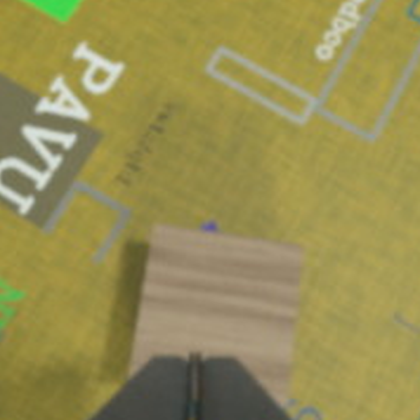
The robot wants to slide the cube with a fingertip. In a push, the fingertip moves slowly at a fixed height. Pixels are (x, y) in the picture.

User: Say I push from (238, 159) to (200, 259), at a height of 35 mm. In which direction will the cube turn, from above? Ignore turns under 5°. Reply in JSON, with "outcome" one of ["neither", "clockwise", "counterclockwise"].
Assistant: {"outcome": "counterclockwise"}
